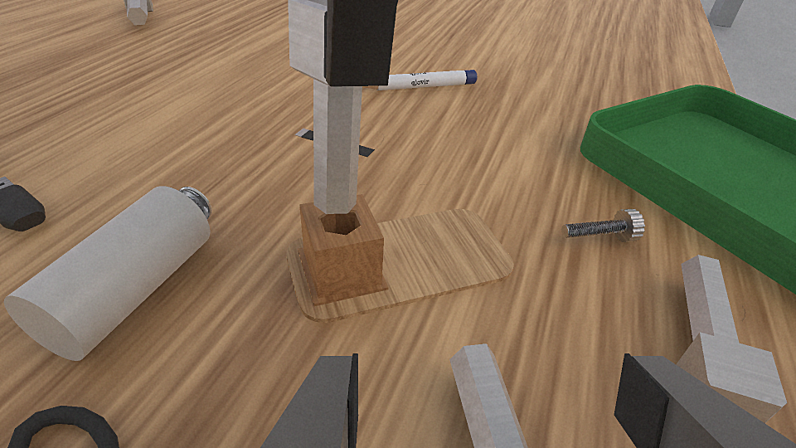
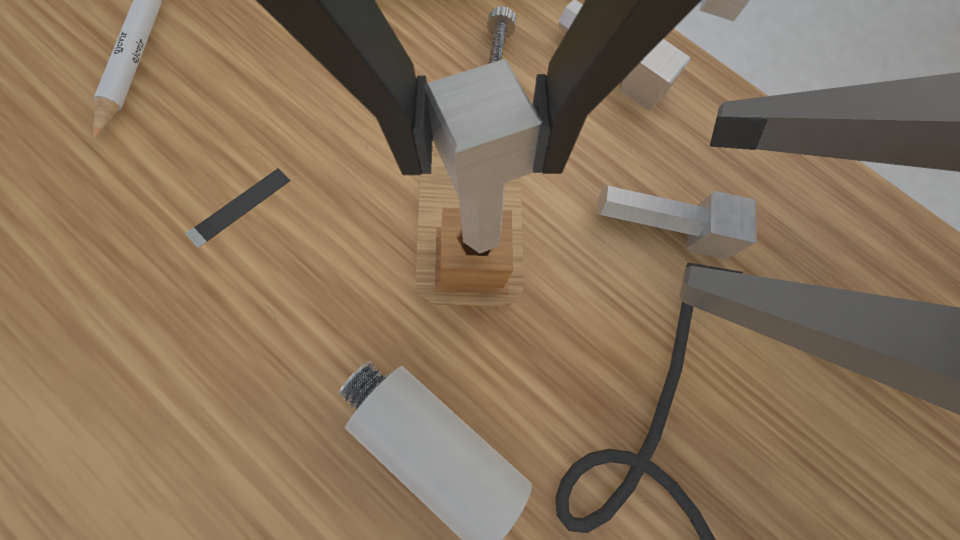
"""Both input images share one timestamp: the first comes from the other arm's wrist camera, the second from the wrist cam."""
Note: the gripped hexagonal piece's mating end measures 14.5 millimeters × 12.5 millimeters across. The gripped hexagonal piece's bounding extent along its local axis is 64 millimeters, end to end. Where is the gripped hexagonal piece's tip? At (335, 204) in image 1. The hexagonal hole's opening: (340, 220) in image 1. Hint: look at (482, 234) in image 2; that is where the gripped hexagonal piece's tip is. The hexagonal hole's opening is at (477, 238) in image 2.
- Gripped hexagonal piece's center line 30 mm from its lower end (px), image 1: (337, 120)
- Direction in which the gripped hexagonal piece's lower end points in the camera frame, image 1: [-0.09, 0.84, 0.53]
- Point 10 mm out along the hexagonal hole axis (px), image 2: (480, 227)
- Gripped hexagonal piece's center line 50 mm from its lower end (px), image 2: (481, 141)
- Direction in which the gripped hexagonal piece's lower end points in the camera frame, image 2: [0.01, 0.38, 0.92]
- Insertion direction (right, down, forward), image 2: [-0.10, 0.31, 0.94]
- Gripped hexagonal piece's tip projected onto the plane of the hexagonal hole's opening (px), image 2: (480, 243)
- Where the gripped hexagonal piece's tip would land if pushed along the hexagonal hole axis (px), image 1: (335, 223)

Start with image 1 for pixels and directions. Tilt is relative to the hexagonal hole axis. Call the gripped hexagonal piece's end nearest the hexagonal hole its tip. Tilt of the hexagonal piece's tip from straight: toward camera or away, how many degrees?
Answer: Toward, 7°

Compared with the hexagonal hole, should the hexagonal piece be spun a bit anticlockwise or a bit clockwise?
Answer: clockwise

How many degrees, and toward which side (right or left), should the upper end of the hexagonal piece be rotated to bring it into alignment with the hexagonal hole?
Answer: 3° to the left

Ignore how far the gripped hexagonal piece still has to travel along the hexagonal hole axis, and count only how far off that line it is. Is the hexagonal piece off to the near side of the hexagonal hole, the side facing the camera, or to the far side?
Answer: near

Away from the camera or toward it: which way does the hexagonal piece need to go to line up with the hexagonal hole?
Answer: away
